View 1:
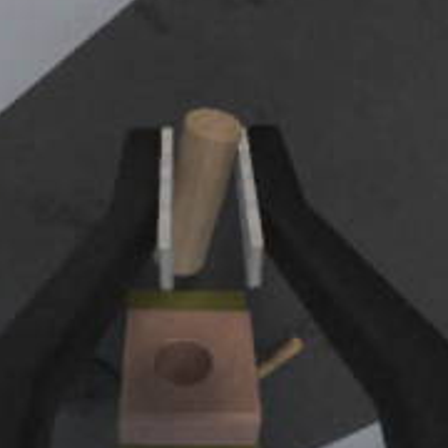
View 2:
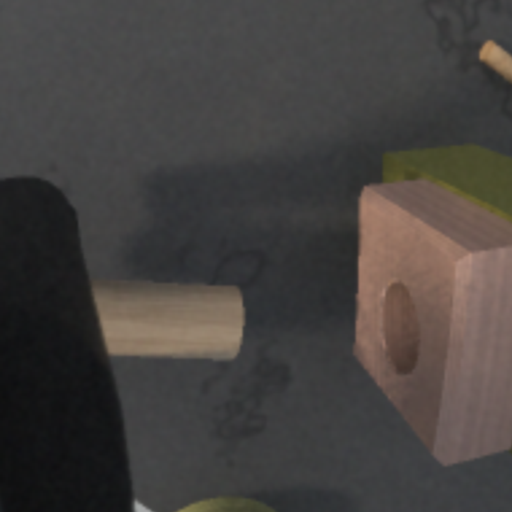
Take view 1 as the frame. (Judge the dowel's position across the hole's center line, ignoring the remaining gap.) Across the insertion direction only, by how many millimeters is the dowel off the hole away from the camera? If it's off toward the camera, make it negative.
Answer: +14.8 mm

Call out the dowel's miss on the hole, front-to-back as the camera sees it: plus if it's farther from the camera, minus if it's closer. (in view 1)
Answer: +14.8 mm

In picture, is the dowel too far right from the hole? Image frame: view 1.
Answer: No

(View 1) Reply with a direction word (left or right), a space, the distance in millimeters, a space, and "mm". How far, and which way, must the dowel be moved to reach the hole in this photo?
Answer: right 2.5 mm

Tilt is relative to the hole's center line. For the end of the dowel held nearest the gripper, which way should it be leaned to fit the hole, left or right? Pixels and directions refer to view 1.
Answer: left

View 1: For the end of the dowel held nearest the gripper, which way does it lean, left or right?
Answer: right

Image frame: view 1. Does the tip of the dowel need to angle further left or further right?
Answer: Further right
